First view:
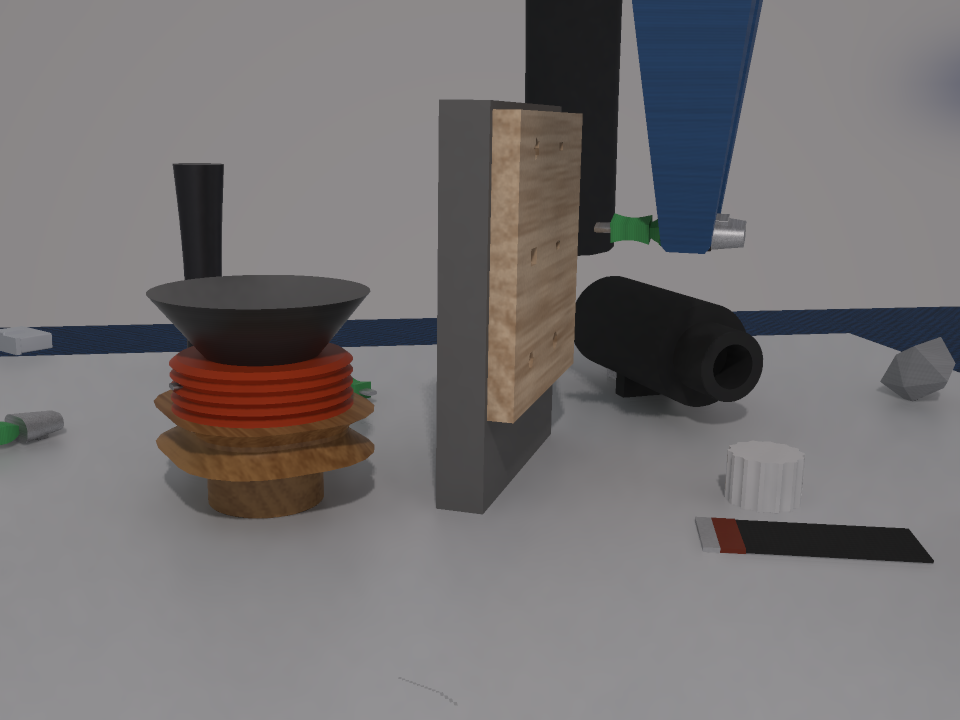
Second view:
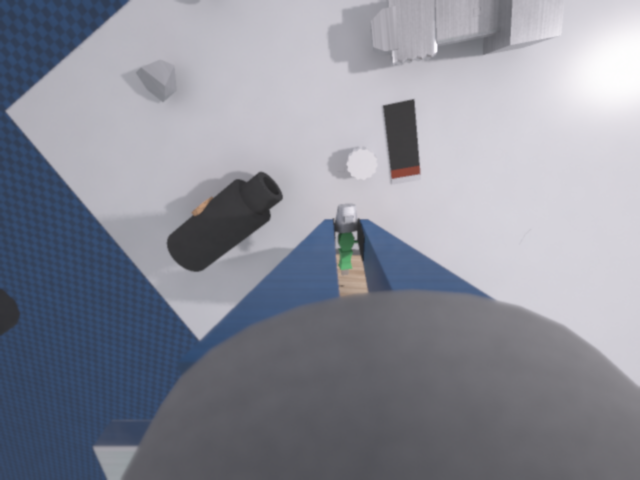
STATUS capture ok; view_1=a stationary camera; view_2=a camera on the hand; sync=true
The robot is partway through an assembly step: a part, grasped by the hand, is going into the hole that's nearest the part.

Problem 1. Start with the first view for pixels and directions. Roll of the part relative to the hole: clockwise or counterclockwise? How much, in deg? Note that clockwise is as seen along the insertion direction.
Unclear from this view: somewhere between 16° counterclockwise and 45° counterclockwise. A closer look or another angle would help.

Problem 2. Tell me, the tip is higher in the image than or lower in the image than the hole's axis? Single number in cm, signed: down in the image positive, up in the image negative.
-0.56

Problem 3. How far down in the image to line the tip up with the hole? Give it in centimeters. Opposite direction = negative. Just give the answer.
0.56

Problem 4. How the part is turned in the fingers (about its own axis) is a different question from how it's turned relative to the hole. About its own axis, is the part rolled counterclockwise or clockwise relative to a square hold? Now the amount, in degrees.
Can't tell exactly from this view: somewhere between 9° clockwise and 20° counterclockwise. I'd look again from closer, or from another side.

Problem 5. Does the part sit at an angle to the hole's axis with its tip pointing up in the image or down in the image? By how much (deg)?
0°

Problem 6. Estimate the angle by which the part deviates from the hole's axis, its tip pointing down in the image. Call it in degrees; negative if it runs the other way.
0

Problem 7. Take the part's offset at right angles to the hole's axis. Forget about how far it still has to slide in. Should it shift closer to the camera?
No

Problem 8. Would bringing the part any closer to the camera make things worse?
Yes

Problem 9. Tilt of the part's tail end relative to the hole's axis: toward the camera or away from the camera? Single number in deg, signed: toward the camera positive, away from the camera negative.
0
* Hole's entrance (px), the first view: [558, 245]
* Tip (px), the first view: [595, 227]
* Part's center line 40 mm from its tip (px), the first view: [743, 233]
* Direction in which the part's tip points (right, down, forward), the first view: [-0.96, -0.08, 0.28]
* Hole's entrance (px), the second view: [339, 285]
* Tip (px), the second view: [344, 274]
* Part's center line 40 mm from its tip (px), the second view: [346, 205]
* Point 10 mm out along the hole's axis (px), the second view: [339, 270]
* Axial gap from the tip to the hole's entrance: 1.11 cm
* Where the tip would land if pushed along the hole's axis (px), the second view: [344, 291]
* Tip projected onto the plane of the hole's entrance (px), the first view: [556, 225]

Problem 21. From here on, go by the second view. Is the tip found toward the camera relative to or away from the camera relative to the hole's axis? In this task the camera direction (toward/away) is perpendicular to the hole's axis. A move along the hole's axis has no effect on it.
Toward

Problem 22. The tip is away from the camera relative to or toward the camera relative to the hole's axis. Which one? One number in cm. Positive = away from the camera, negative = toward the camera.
-0.61
